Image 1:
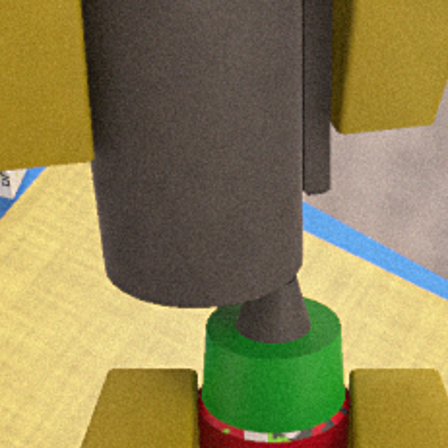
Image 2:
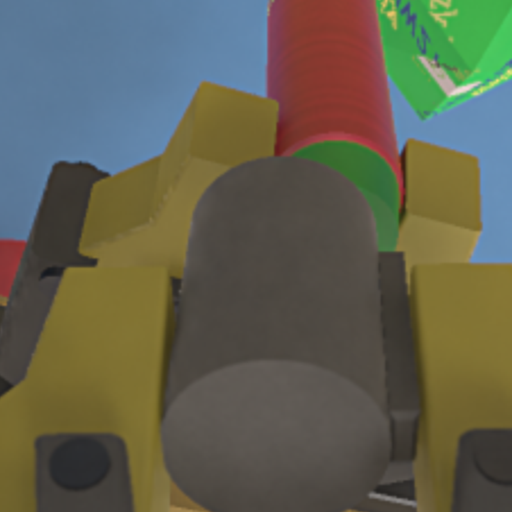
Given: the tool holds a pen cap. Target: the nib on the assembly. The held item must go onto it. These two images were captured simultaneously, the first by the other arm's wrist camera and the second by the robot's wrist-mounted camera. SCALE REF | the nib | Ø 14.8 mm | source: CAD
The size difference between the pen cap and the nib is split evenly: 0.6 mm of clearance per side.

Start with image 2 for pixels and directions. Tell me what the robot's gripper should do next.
Move the pen cap 6 mm right and 4 mm away from the camera. Then guide it straight on.
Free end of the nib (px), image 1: x=273, y=275
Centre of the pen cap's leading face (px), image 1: x=204, y=262
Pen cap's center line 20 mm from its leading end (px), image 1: x=189, y=45
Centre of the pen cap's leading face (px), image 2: x=283, y=236
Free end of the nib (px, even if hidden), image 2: x=338, y=265
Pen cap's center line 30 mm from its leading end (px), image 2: x=275, y=439
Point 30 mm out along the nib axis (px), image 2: x=352, y=469
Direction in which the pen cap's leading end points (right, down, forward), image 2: [0.01, -0.66, 0.75]
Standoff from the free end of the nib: 0 mm
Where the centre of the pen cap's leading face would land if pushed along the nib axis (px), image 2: x=283, y=234
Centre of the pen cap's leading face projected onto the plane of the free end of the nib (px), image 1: x=204, y=266
